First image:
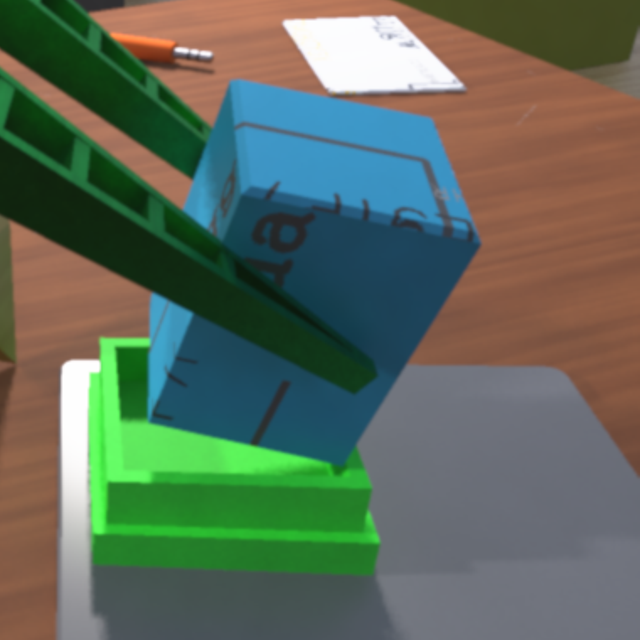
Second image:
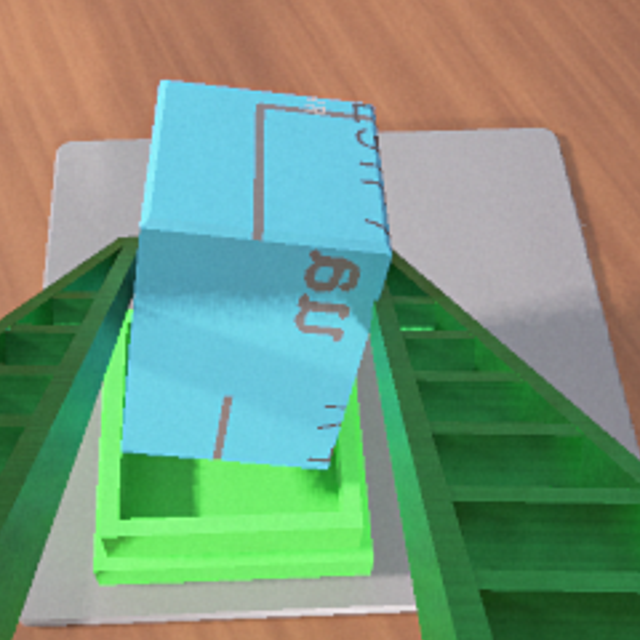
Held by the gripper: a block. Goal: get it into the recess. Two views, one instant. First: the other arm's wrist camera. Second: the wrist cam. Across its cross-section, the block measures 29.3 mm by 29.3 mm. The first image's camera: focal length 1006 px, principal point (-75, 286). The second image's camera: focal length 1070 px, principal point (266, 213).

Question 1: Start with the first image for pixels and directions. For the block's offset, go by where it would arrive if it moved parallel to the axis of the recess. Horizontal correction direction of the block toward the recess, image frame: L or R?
L
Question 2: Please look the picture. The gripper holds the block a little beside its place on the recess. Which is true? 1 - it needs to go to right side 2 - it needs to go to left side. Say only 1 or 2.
2
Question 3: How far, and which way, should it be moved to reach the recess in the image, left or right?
2.1 mm left
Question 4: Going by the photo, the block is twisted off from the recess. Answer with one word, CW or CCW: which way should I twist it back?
CCW
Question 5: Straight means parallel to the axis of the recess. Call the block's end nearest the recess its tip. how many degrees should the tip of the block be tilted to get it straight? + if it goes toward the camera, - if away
+6°
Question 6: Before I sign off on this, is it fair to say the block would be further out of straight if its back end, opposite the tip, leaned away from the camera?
No
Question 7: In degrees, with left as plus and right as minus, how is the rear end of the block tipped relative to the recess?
-14°
